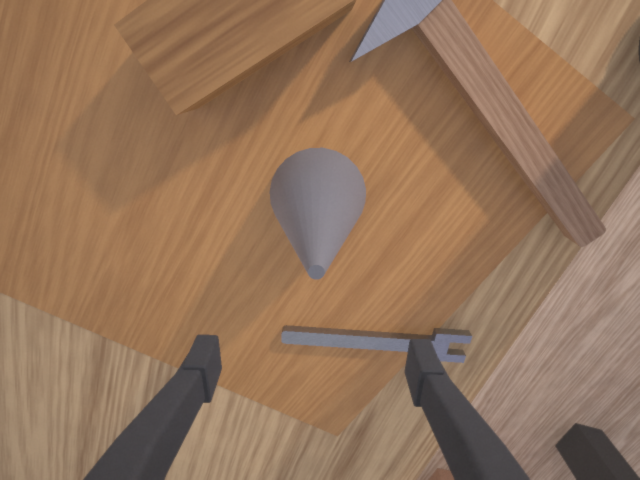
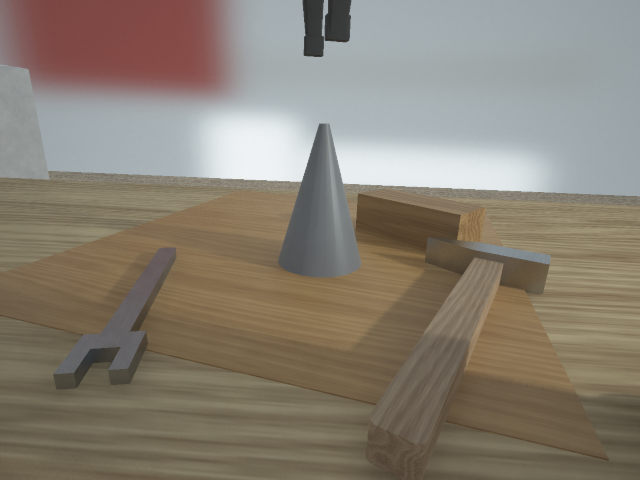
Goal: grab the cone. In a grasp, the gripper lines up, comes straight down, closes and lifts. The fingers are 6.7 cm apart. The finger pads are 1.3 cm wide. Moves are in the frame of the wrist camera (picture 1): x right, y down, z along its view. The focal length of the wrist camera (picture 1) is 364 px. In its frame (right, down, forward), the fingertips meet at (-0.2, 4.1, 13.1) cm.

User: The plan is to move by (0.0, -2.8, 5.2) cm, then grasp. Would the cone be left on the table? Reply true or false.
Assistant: false
